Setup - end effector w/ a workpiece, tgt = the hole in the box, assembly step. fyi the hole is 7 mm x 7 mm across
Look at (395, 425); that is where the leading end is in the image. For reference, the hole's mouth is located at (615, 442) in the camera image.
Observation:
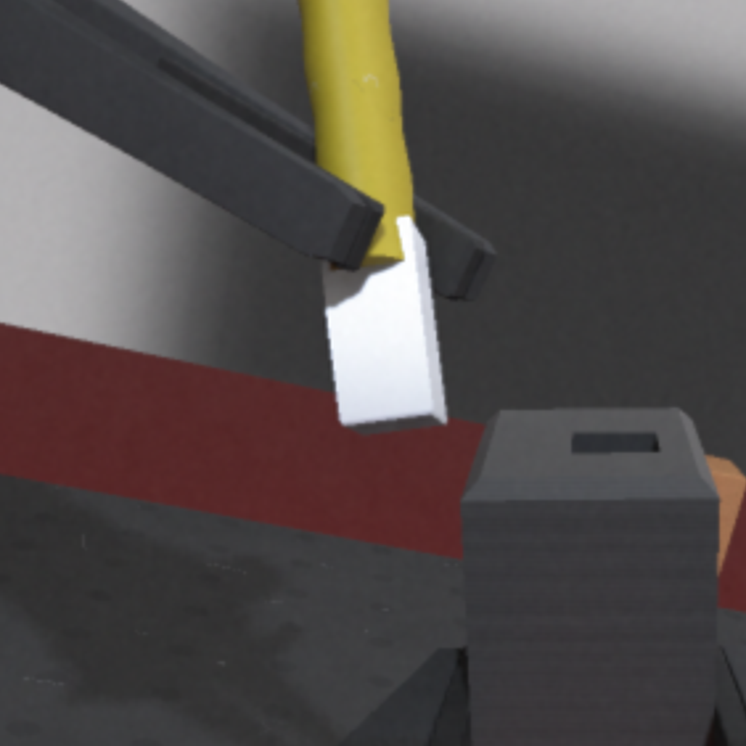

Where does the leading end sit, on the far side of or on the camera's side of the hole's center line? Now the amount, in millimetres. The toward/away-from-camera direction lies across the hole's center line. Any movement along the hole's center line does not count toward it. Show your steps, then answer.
Leading end at (395, 425), hole at (615, 442)
Gap along the axis ≈ 3.9 mm
Pushed straight in, it lands at (399, 477)
Its miss has a component of 29.4 px towards the camera
Scale that way ≈ 3.23 px/mm
Offset = 29.4 / 3.23 = 9.1 mm
Answer: 9.1 mm to the camera's side
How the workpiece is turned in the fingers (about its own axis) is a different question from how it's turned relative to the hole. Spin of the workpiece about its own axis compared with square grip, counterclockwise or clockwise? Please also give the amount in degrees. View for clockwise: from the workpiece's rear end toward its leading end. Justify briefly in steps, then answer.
Across its leading end, its midline runs from (351, 430) to (440, 419)
Square in the fingers, that would run from (359, 432) to (434, 417)
So it's rolled about 24° counterclockwise
Answer: 24° counterclockwise
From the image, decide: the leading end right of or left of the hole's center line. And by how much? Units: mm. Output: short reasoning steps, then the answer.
Leading end at (395, 425), hole at (615, 442)
Gap along the axis ≈ 3.9 mm
Pushed straight in, it lands at (399, 477)
Its miss has a component of 216.2 px left
Scale that way ≈ 13.03 px/mm
Offset = 216.2 / 13.03 = 16.6 mm
Answer: 16.6 mm left
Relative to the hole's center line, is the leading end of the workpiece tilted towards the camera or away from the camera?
Towards
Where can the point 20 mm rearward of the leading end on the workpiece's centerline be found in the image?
(361, 149)
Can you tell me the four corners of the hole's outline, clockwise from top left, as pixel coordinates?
(572, 432), (655, 432), (660, 452), (571, 453)
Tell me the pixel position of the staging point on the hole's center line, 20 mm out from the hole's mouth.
(614, 182)
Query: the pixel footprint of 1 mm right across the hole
12.4
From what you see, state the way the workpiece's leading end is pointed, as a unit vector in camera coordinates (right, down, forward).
[0.12, 0.99, 0.00]
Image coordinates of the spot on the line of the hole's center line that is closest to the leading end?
(614, 394)
